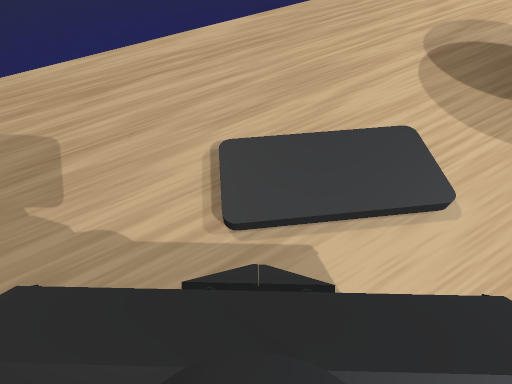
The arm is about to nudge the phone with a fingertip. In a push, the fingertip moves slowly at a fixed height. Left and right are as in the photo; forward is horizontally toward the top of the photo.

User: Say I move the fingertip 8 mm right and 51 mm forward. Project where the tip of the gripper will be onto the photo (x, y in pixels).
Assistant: [269, 192]

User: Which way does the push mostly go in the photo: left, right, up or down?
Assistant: up

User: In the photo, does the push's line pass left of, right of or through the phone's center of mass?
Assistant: Left of it

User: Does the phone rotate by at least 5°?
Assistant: Yes.
